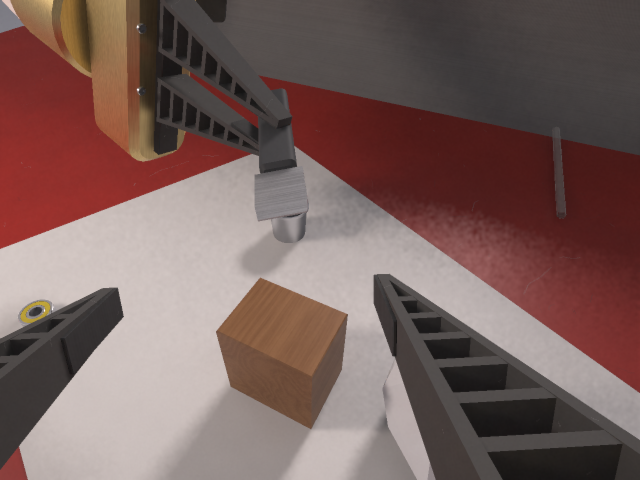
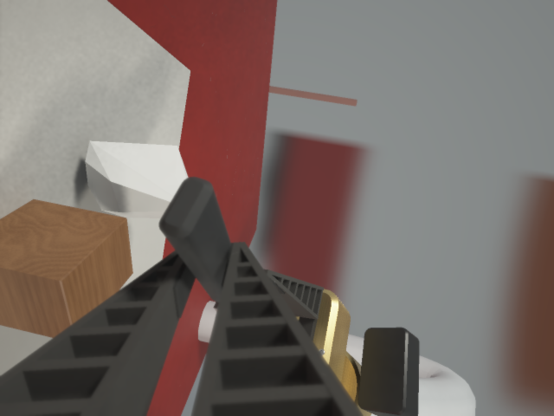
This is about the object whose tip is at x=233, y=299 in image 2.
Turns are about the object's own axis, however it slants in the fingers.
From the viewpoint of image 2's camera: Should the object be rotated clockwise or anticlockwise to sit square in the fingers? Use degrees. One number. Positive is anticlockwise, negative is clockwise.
24.3
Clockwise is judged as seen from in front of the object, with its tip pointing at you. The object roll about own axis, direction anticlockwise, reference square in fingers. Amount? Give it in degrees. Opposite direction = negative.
24.3
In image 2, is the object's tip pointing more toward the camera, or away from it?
Away
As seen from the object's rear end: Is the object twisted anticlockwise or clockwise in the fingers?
Clockwise
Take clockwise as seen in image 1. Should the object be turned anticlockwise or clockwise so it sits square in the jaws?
Clockwise
